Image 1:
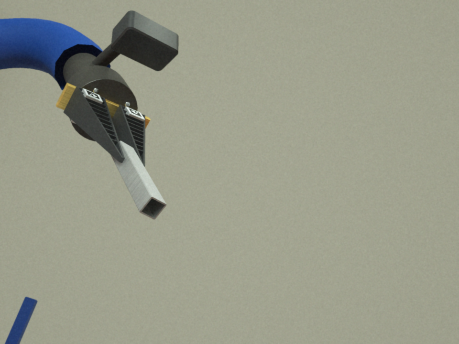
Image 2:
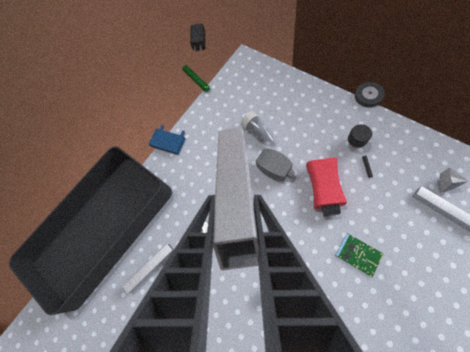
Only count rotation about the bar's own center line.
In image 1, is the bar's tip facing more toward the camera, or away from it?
toward
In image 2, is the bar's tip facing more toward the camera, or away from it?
away
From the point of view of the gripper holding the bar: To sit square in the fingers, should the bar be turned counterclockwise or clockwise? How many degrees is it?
clockwise, 9°
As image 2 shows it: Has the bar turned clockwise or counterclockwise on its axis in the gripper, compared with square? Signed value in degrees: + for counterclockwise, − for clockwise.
9
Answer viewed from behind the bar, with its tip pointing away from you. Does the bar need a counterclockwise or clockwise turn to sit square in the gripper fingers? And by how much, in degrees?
clockwise, 9°
